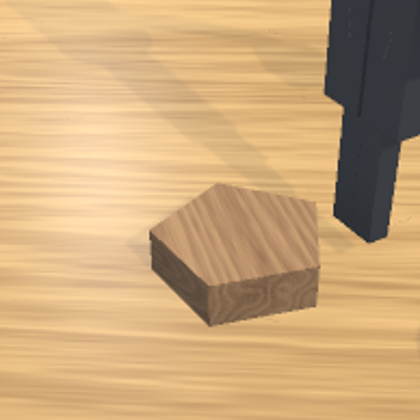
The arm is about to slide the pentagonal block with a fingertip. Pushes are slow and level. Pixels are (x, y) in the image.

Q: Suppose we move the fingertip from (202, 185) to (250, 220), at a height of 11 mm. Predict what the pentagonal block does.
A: It slides, and turns clockwise by about 20° (seen from above).
